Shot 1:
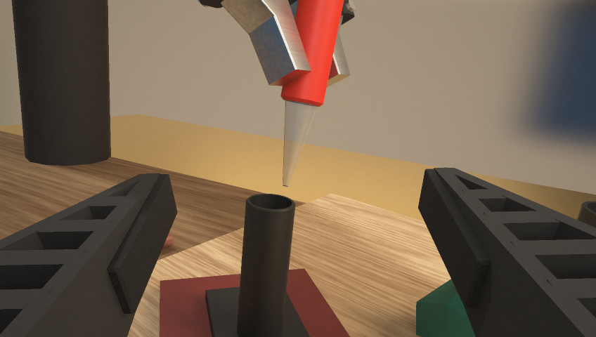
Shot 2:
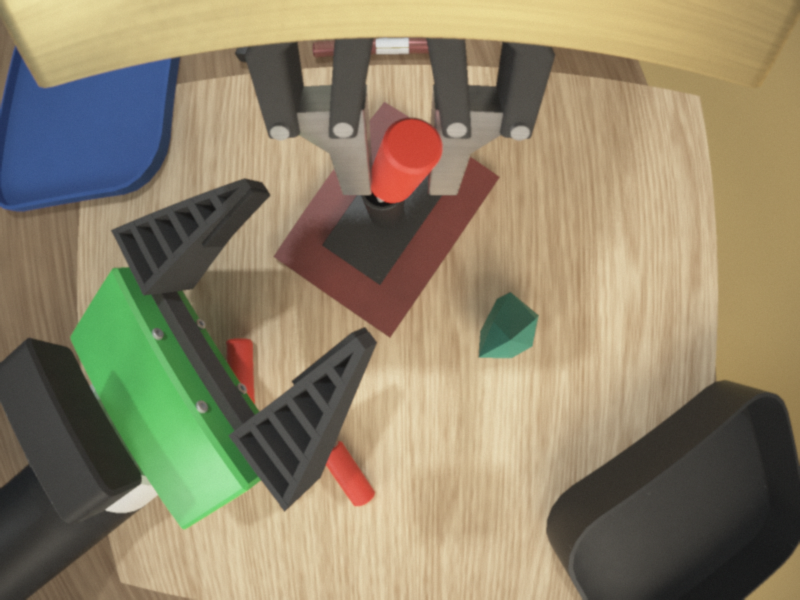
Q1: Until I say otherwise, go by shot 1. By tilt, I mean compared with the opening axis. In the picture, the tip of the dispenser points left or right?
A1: left
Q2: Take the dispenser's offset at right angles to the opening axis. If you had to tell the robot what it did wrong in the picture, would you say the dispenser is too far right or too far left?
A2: I'd say it's too far right.
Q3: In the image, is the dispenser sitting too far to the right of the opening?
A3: Yes
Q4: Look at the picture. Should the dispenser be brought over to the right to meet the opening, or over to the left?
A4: left
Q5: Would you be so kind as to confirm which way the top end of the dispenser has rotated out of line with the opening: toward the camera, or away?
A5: Away
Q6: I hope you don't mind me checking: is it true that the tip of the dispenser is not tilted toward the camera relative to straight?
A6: No
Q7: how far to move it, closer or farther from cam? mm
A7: farther, 3.7 mm
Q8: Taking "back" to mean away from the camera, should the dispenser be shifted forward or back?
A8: back
